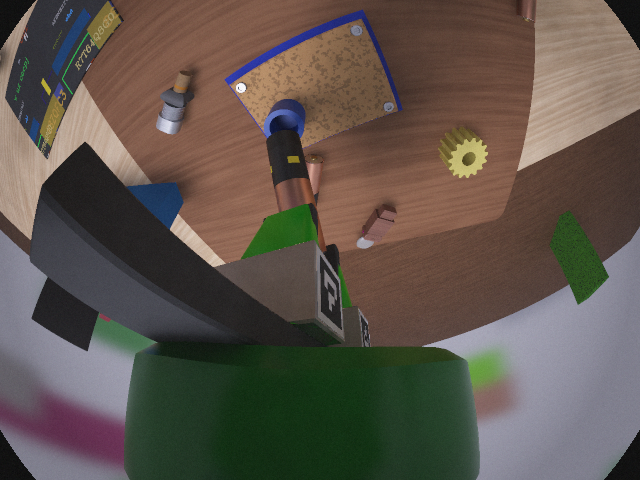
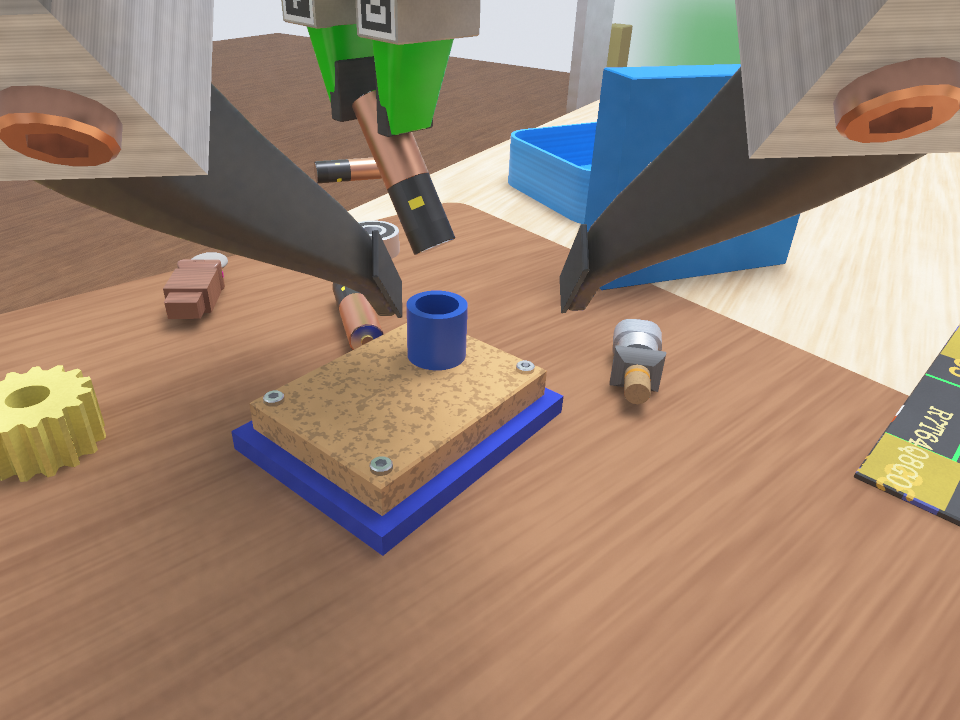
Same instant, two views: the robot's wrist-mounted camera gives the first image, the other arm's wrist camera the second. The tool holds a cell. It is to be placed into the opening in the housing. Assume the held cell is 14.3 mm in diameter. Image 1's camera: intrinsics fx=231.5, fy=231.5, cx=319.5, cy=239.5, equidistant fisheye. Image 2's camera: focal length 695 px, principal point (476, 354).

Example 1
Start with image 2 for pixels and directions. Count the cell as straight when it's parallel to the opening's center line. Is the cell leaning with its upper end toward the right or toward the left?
Its upper end is leaning toward the left.
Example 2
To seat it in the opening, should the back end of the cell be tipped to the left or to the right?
right
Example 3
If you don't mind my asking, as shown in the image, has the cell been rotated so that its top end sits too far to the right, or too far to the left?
Its top end sits 23° too far to the left.
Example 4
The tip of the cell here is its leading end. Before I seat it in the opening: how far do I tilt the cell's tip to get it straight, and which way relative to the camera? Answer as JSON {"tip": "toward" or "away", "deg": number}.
{"tip": "away", "deg": 26}
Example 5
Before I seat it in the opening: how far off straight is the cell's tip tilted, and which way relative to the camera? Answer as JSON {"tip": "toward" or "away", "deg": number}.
{"tip": "toward", "deg": 26}
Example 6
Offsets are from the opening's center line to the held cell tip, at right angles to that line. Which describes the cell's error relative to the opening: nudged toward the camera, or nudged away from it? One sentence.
It's nudged toward the camera.
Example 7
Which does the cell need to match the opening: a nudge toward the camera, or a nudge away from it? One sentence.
It needs a nudge away from the camera.
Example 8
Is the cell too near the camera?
Yes
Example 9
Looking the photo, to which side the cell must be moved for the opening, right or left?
Right
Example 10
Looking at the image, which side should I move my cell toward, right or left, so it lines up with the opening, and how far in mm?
Right, 0.8 mm
